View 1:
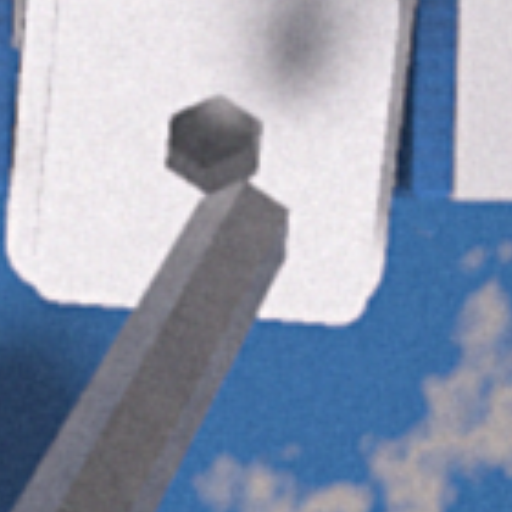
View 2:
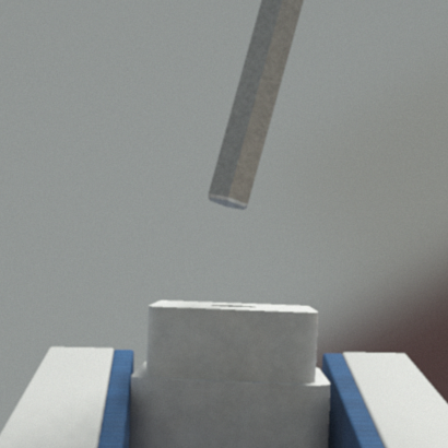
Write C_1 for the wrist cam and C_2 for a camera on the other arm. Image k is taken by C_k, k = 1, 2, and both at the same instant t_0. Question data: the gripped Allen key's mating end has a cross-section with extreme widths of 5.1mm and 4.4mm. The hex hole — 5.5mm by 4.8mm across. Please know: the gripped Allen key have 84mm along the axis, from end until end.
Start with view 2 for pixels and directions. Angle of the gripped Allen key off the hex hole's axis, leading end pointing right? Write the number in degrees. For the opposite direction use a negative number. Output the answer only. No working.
-13

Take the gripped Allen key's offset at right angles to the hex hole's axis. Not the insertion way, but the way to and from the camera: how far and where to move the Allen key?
1.3 mm closer to the camera

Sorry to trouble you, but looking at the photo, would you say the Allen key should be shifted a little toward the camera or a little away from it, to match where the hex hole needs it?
toward

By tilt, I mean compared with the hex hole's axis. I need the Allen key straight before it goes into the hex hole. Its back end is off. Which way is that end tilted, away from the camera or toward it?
Away from the camera.

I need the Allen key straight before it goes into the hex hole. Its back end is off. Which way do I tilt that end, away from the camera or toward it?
Toward the camera.
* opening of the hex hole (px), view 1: (213, 145)
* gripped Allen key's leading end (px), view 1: (244, 226)
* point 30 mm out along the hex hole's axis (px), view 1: (241, 308)
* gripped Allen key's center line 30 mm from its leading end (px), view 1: (105, 475)
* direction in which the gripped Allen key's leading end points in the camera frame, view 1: [0.31, -0.39, 0.87]
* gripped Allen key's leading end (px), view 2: (226, 203)
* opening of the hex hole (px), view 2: (233, 306)
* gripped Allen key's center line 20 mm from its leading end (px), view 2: (274, 28)
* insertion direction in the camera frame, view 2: [-0.04, 1.00, 0.05]
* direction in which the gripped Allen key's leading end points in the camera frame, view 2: [-0.26, 0.96, -0.06]
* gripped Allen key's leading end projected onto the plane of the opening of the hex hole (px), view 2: (223, 305)
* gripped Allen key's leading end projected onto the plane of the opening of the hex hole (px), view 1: (234, 170)
